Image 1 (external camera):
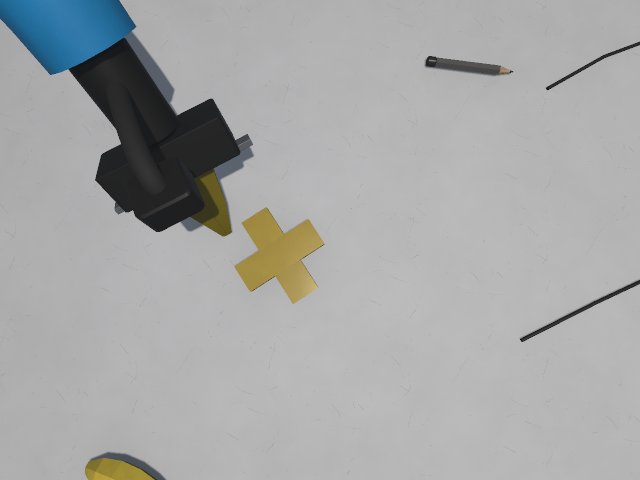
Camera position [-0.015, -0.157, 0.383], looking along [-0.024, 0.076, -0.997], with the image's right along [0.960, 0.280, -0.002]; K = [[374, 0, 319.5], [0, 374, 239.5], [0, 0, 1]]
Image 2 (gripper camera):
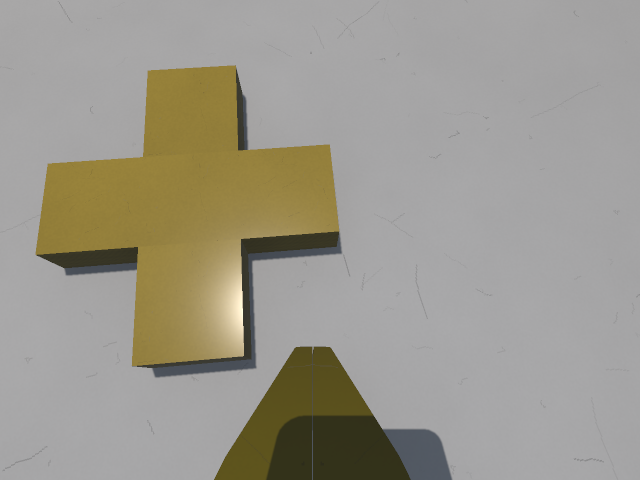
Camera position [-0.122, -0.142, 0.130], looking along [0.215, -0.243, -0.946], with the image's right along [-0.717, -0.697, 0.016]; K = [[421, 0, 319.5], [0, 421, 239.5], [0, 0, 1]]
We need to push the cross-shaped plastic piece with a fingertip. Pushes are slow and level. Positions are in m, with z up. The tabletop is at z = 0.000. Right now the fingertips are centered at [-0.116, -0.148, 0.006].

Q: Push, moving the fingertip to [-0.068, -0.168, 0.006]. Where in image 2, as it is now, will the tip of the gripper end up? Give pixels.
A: [253, 199]

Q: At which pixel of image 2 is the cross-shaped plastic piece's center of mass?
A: [196, 206]

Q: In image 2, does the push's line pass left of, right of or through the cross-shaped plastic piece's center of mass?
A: Right of it

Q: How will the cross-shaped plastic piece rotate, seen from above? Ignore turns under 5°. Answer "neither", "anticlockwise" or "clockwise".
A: anticlockwise
